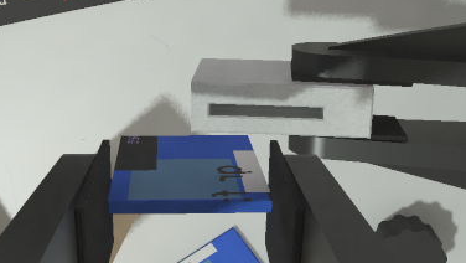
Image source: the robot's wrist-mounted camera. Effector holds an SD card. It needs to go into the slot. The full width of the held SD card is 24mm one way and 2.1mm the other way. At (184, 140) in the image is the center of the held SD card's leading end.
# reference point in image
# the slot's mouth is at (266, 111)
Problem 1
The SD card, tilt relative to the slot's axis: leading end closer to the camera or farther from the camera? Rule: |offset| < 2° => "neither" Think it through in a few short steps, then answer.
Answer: Leading end at (184, 140)
30 mm back along its center line: (190, 202)
If it were straight, that would be at (162, 201)
The difference has a component of 3.6 px closer to the camera
At about 6.23 px/mm, that's 3.6 / 6.23 = 0.6 mm
Its rear end leans asin(0.6 / 30) = 1° that way, so its leading end points farther from the camera
=> neither

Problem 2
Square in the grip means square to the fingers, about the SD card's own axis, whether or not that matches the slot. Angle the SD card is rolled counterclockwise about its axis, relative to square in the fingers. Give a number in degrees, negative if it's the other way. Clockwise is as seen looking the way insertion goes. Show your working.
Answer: Across its leading end, its midline runs from (121, 141) to (247, 140)
Square in the fingers, that would run from (121, 141) to (247, 140)
So it's rolled about 0°
=> 0

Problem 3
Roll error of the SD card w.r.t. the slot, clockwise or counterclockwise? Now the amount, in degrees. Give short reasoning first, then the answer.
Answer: Across its leading end, its midline runs from (121, 141) to (247, 140)
Matched to the slot, that would run from (121, 141) to (247, 140)
So it's rolled about 0°
=> 0°

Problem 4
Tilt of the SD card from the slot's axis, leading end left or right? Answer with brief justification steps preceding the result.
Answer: Leading end at (184, 140)
30 mm back along its center line: (190, 202)
If it were straight, that would be at (162, 201)
The difference has a component of 27.4 px right
At about 6.79 px/mm, that's 27.4 / 6.79 = 4.0 mm
Its rear end leans asin(4.0 / 30) = 8° that way, so its leading end points left
=> left

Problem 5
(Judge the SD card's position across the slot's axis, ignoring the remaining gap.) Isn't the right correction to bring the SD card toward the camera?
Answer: Yes
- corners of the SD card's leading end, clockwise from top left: (121, 135), (247, 134), (247, 145), (121, 146)
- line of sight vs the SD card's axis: 18°
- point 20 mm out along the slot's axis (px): (267, 140)
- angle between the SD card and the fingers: 2°
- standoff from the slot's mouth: 16.6 mm
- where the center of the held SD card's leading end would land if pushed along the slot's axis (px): (192, 117)
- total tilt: 8°
